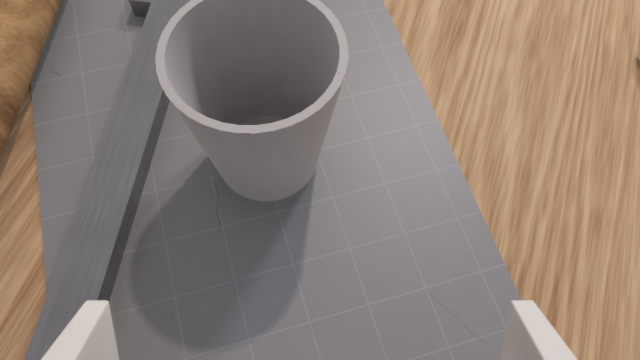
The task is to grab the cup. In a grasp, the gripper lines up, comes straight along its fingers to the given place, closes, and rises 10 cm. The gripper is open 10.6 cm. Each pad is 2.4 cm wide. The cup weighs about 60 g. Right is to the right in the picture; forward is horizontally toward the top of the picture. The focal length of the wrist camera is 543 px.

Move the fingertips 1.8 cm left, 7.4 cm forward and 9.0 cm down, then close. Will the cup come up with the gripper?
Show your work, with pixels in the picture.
Open fingertips: [164, 213] and [384, 213]
Their height above the table: 1.5 cm
Way in: clear.
Between the pads: nothing. They close 0.4 cm to the side of it.
Answer: No

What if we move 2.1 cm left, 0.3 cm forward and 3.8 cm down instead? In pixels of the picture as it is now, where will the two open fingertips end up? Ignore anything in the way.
[89, 348] and [404, 347]

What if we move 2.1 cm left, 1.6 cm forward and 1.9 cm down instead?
[76, 296] and [413, 296]
